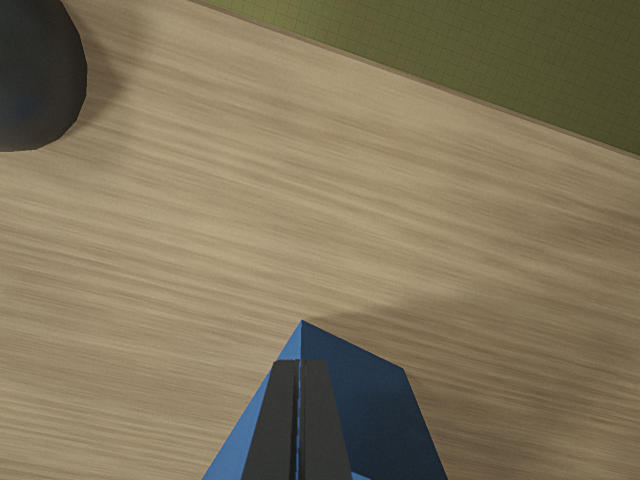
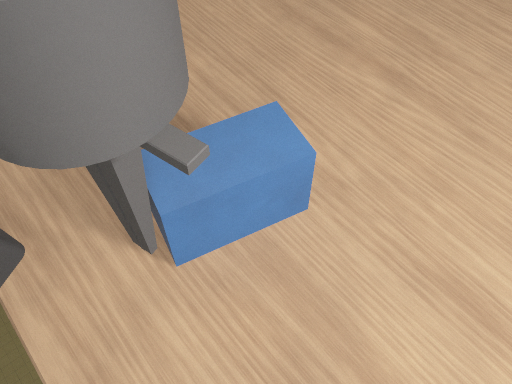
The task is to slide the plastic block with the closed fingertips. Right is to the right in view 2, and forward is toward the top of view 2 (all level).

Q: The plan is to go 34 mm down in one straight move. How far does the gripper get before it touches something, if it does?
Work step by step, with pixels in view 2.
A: Path of the gripper's tip: (145, 246) to (156, 272)
Height above the table: 54 mm to 19 mm
Nothing is in the way.
Answer: All the way
